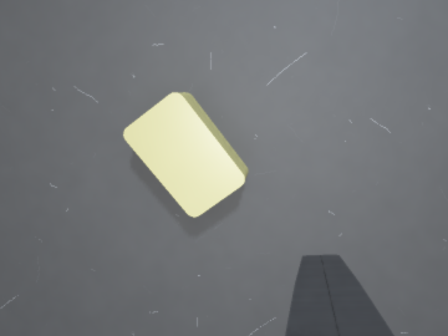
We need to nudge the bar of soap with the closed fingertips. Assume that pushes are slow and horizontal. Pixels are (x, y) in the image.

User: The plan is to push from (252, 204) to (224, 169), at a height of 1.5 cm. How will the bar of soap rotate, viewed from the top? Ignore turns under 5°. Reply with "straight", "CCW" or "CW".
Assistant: CCW

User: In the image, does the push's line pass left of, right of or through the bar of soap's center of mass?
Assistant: Right of it

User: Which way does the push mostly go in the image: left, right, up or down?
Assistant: up
